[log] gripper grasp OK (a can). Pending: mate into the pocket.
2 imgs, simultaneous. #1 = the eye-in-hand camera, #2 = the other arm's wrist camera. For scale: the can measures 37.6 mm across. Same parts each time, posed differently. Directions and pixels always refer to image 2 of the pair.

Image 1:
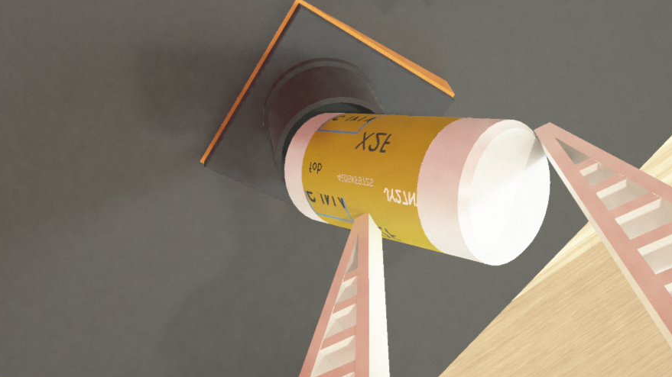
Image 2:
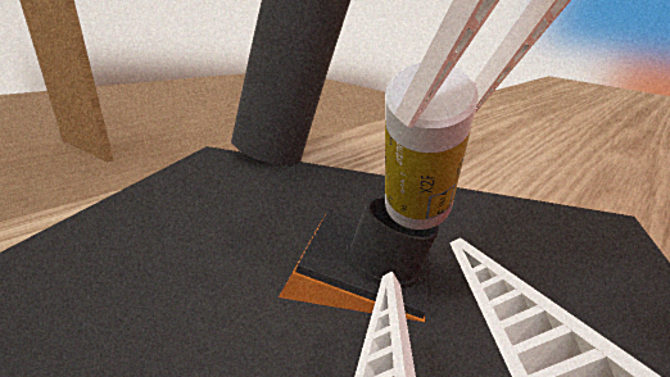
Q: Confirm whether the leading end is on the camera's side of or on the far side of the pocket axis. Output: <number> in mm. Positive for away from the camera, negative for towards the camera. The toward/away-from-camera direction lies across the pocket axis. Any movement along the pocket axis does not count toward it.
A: 3.0
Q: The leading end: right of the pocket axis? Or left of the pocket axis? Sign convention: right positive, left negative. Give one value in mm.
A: 5.0
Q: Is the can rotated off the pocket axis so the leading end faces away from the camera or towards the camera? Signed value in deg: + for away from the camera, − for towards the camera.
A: 33.5

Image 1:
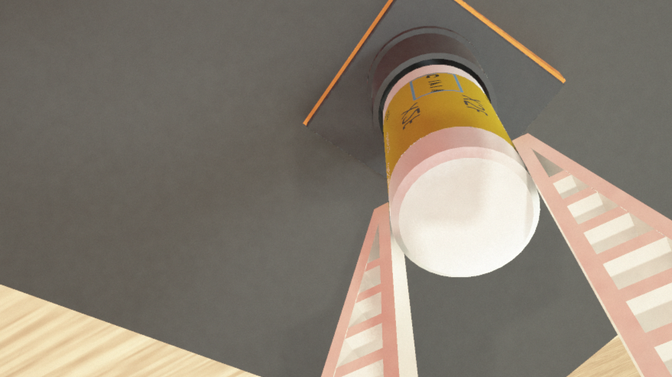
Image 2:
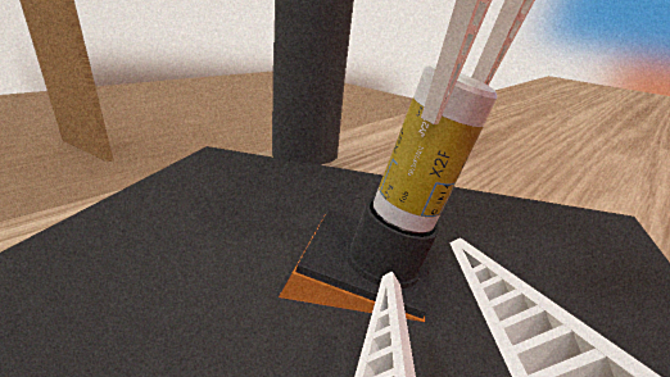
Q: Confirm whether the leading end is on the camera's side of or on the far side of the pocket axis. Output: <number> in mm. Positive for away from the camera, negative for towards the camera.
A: 0.0
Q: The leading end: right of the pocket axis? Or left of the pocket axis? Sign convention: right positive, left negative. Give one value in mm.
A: 0.0
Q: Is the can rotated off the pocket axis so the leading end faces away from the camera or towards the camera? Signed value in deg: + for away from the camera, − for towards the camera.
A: 0.0

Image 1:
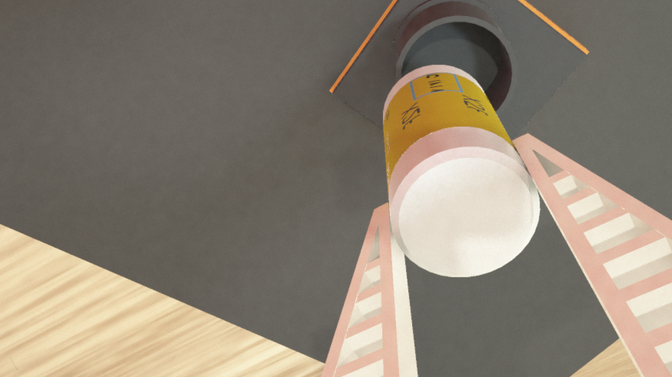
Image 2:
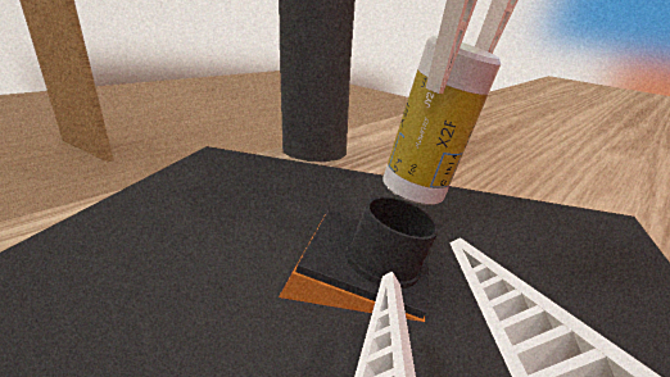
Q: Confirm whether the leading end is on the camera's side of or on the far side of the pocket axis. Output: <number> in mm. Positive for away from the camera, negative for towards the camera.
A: 12.9
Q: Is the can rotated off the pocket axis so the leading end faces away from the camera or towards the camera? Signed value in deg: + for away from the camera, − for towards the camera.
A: 1.8
